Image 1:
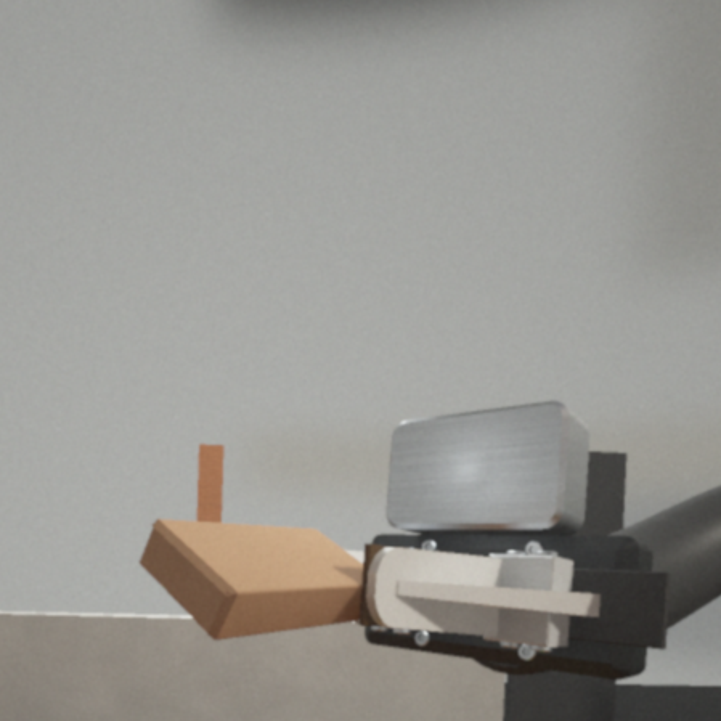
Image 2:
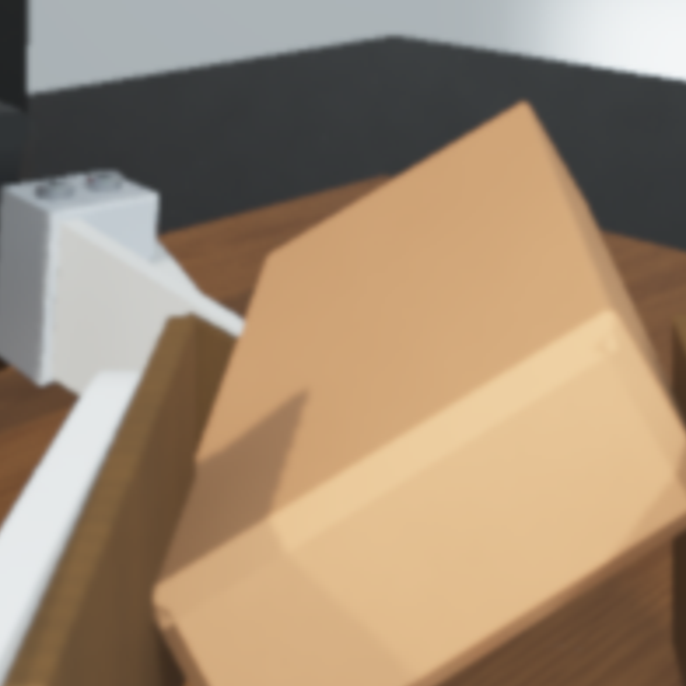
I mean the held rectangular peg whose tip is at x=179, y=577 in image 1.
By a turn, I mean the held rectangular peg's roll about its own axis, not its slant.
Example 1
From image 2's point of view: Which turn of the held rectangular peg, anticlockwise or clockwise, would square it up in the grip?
Clockwise
